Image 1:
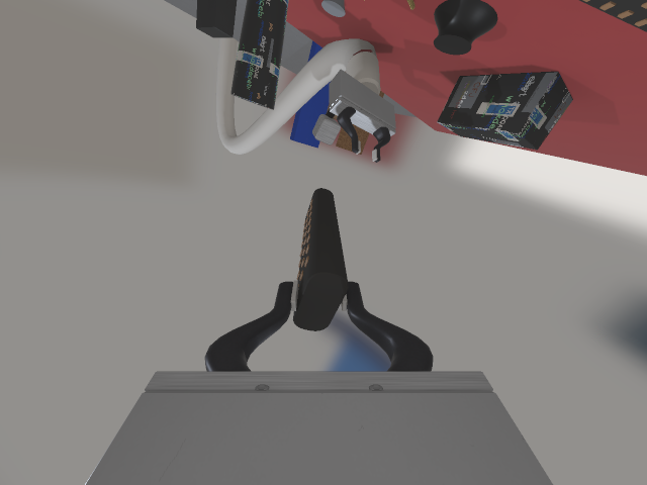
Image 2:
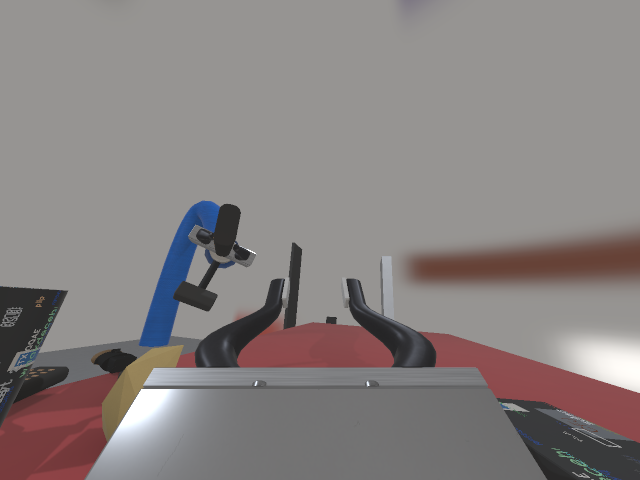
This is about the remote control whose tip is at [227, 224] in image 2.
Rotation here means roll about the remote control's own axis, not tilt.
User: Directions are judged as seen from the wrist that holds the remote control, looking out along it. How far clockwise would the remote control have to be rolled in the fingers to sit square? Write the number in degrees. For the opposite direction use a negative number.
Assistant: -18
